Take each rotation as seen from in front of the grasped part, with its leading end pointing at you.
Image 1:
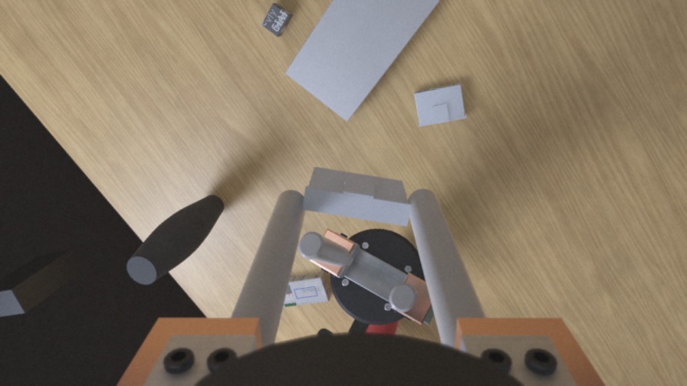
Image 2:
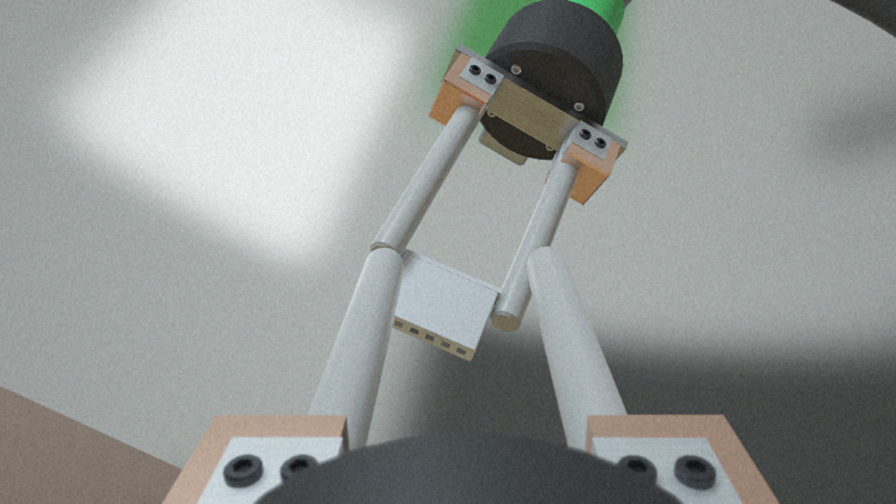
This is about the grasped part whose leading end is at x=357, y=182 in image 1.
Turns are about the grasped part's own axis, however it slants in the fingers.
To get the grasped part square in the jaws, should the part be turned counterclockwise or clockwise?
clockwise
